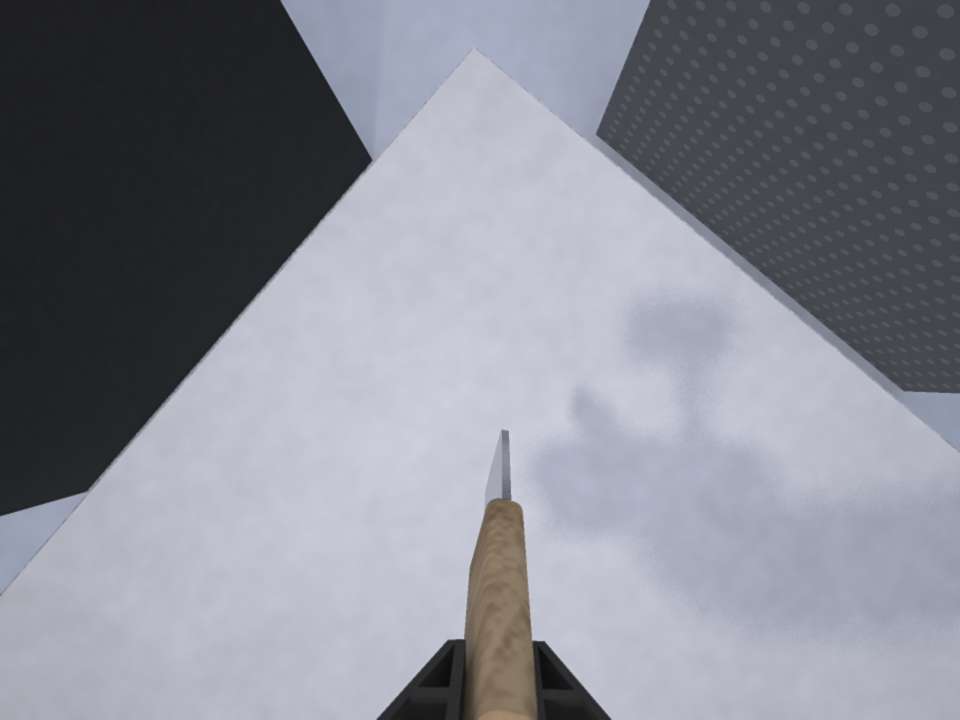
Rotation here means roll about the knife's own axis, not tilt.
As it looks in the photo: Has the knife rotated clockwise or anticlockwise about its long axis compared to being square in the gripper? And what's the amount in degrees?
clockwise, 14°

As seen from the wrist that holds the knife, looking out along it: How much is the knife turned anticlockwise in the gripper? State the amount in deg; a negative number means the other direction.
-14

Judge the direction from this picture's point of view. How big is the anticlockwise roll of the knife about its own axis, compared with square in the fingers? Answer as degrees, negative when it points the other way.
-14
